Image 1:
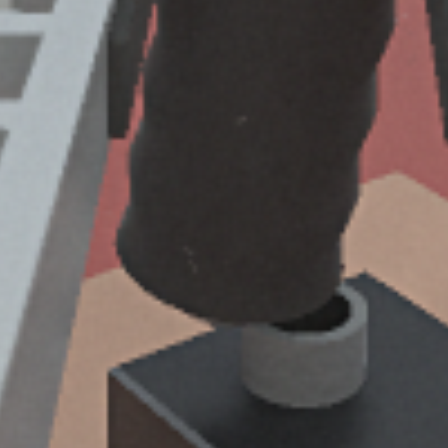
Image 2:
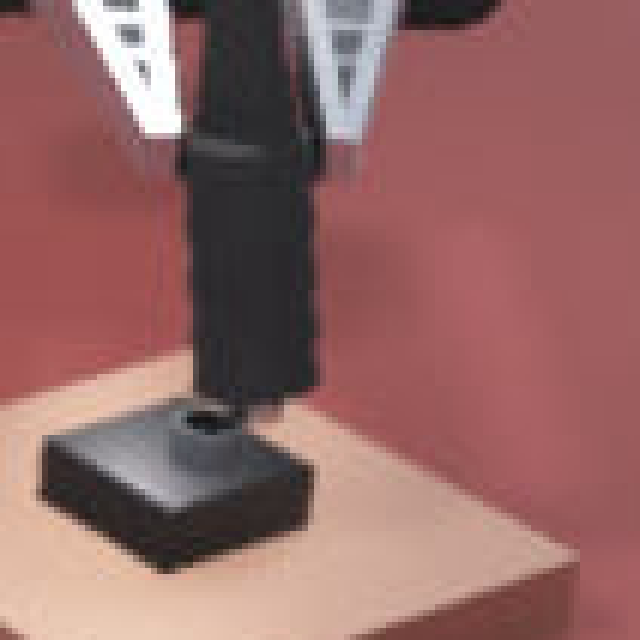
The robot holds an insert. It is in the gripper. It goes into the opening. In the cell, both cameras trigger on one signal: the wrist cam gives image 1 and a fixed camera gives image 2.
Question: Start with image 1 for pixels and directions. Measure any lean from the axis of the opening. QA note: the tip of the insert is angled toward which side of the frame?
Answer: Left

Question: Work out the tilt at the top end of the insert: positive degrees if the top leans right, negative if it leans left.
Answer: +8°

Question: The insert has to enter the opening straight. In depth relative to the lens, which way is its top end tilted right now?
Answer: Toward the lens

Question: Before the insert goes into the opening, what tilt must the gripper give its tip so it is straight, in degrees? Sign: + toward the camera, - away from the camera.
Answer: +6°

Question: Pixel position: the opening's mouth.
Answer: (304, 308)

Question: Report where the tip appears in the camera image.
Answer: (221, 300)

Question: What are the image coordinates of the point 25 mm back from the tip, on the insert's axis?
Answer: (266, 52)

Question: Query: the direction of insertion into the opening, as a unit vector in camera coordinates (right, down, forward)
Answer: [-0.03, 0.96, 0.29]

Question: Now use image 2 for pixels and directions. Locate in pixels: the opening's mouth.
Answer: (209, 421)

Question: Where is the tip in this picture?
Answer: (257, 417)

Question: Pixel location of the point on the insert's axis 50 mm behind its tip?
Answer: (245, 84)

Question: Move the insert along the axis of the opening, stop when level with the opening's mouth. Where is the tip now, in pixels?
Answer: (256, 422)

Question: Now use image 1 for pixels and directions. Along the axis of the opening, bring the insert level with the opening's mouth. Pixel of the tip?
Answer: (220, 308)
